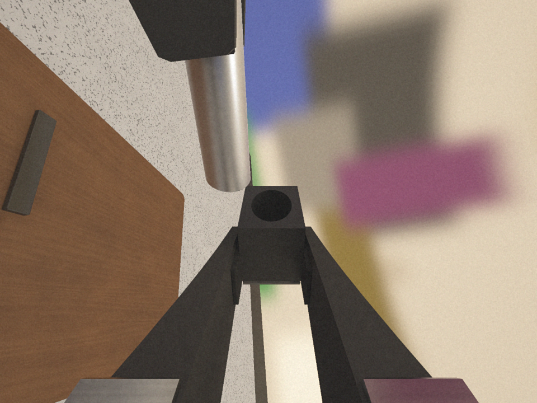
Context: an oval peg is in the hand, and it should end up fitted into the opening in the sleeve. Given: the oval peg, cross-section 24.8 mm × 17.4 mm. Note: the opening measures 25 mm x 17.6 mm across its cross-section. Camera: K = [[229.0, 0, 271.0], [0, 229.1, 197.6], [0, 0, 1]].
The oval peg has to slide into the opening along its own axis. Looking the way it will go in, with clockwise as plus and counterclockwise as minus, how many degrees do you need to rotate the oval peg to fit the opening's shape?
+23°
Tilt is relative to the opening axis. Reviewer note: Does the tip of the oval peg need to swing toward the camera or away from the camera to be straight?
The tip needs to swing 2° toward the camera.
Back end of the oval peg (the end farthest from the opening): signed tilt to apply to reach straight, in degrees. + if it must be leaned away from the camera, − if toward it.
2°
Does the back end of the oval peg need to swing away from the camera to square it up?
Yes
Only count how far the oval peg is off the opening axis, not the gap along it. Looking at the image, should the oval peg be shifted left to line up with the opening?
No
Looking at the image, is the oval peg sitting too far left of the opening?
Yes
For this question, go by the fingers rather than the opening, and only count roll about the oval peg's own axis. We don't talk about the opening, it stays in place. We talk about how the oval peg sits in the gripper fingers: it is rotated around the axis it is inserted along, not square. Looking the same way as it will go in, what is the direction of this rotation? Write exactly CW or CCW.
CCW
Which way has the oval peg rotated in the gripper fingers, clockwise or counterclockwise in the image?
Counterclockwise
